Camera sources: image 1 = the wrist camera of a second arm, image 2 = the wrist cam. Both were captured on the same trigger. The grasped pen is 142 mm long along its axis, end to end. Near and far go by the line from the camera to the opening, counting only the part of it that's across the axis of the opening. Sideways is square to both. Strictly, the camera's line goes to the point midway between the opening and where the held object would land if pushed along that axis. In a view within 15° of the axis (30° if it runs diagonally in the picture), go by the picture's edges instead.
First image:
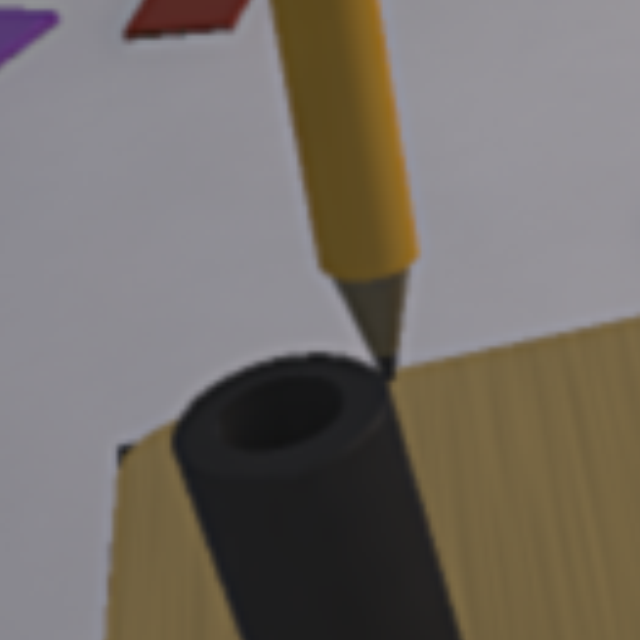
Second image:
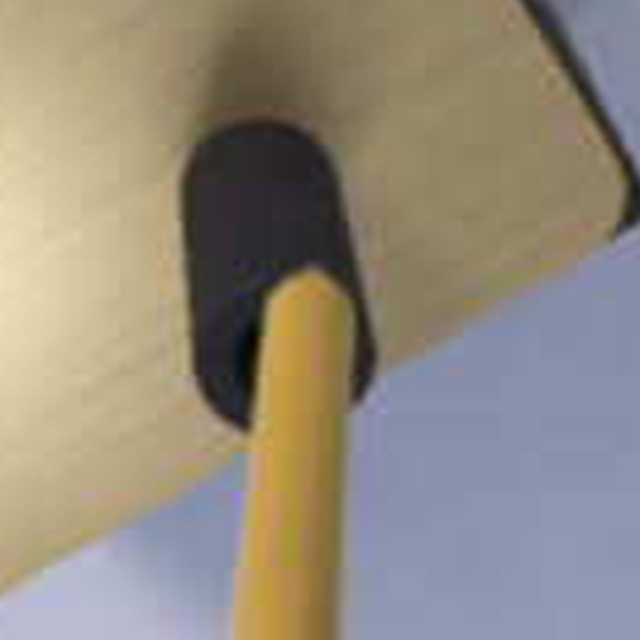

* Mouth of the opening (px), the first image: (280, 412)
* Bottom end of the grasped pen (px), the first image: (389, 380)
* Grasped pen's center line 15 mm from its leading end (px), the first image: (360, 209)
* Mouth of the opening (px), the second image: (284, 360)
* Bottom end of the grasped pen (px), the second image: (313, 265)
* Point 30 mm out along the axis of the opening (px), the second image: (308, 524)
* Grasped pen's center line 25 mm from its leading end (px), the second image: (304, 387)
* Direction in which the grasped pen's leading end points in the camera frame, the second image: [0.09, -0.59, 0.80]
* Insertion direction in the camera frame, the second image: [-0.02, -0.62, 0.79]
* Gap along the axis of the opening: 6.6 mm
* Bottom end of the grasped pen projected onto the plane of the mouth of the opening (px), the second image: (308, 235)
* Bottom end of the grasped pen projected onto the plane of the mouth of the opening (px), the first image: (408, 446)
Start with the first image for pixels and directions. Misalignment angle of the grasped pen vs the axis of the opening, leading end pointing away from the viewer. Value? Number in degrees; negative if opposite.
-3.8
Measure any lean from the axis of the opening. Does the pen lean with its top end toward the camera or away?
away
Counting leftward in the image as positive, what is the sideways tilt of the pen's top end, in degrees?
-5.5°
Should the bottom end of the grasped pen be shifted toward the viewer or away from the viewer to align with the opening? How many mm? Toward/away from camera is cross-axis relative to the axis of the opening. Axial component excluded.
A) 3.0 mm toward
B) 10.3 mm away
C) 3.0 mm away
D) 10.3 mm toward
B
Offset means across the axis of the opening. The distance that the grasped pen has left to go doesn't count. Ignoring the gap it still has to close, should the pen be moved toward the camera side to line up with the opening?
No
